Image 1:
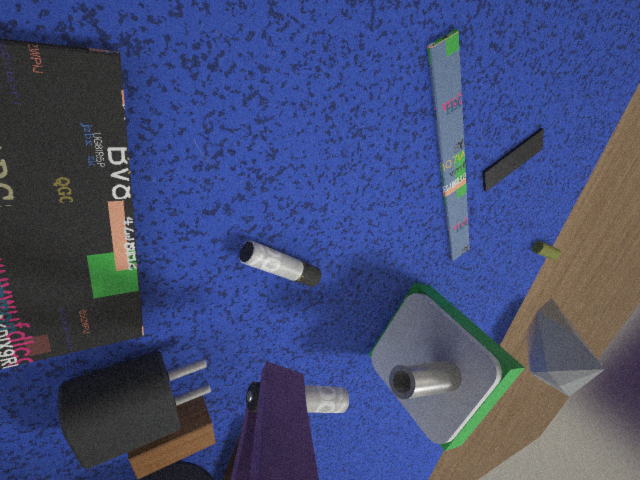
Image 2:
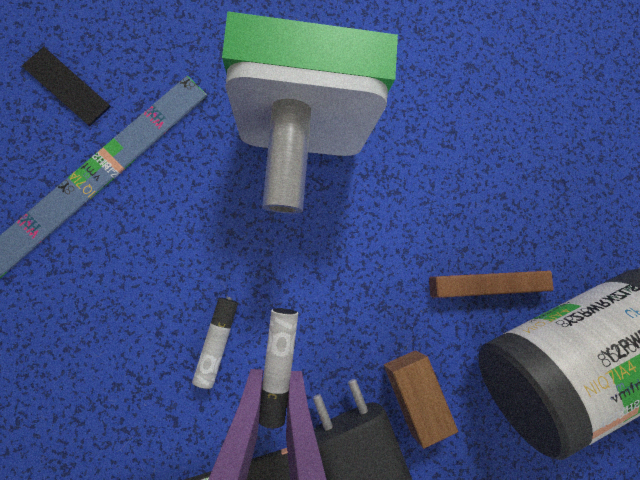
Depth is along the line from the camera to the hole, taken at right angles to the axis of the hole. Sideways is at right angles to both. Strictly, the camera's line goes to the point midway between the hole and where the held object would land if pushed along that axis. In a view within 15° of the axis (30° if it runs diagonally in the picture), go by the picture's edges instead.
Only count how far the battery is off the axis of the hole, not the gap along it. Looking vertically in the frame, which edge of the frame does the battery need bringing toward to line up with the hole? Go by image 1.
The top edge

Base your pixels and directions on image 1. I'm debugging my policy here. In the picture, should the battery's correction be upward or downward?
Upward

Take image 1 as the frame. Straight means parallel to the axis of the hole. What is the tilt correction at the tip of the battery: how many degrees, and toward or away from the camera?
3° away from the camera

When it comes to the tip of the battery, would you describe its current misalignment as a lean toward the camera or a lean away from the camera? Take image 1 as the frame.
Toward

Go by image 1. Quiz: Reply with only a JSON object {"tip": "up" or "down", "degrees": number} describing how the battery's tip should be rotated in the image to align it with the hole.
{"tip": "up", "degrees": 8}

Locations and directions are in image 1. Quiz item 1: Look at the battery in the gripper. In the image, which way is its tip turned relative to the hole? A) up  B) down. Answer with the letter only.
B

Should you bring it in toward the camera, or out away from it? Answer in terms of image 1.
In toward the camera

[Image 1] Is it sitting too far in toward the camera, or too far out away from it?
Too far out away from it

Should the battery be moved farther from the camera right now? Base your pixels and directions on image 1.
No
